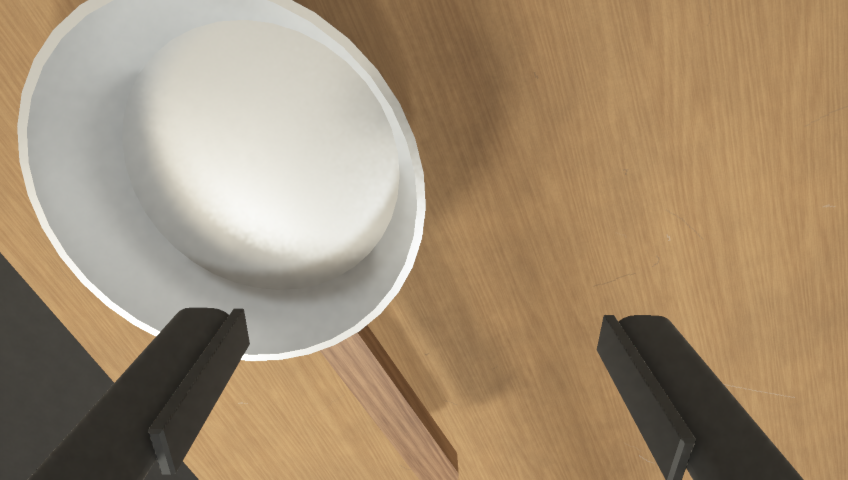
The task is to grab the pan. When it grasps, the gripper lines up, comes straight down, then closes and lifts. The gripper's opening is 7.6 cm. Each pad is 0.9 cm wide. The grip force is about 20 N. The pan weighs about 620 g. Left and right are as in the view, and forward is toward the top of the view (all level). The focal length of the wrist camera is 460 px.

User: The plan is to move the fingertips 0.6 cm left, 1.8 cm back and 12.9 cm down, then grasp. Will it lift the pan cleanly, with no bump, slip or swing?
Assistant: No.

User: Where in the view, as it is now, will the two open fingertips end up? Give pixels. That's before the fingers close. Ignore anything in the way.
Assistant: (334, 203) and (490, 205)

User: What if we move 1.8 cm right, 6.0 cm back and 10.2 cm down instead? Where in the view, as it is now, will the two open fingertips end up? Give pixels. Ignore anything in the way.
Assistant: (383, 306) and (544, 309)
